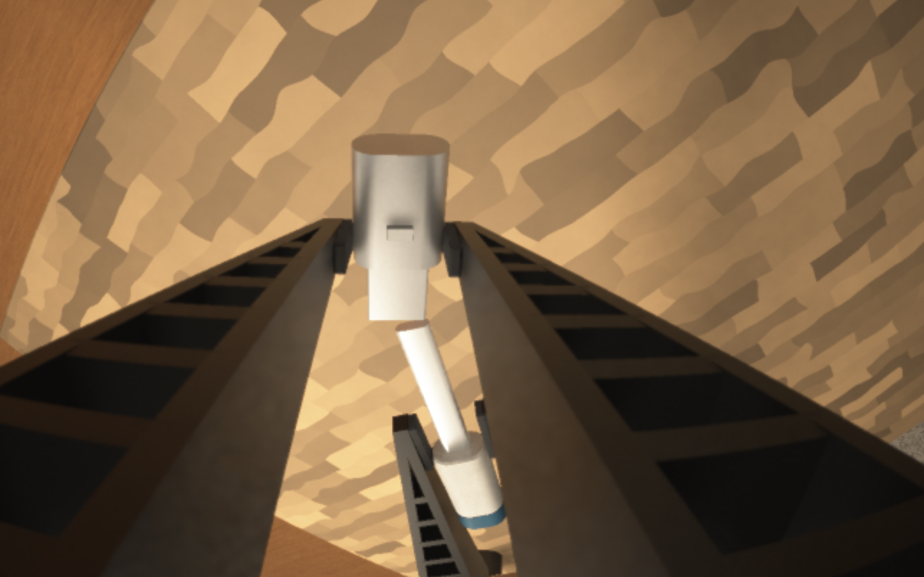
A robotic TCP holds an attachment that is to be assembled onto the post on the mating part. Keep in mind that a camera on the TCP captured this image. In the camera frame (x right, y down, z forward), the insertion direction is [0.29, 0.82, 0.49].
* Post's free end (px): (412, 325)
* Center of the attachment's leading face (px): (396, 309)
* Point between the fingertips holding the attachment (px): (398, 233)
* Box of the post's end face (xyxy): [395, 318, 429, 332]
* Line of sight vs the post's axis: 53°
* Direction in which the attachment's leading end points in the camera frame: [-0.03, 0.84, 0.53]
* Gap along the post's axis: 4.7 mm
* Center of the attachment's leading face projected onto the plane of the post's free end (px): (402, 326)
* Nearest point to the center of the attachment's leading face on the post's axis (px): (406, 309)
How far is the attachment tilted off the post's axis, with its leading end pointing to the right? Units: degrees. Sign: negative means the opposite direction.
-18
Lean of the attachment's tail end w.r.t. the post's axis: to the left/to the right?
Right
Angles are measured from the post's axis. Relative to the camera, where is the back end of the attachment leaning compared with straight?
Toward the camera
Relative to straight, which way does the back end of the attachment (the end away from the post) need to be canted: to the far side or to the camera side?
Far side
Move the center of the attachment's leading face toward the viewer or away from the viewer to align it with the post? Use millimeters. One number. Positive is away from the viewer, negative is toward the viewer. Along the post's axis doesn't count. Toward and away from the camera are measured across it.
-1.0
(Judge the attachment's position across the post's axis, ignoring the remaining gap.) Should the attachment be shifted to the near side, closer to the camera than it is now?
Yes
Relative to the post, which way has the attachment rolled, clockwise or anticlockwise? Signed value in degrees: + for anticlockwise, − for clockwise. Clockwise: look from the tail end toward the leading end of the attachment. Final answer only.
+3
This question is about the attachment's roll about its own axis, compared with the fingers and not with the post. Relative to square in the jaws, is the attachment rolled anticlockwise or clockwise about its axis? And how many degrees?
Anticlockwise, 3°
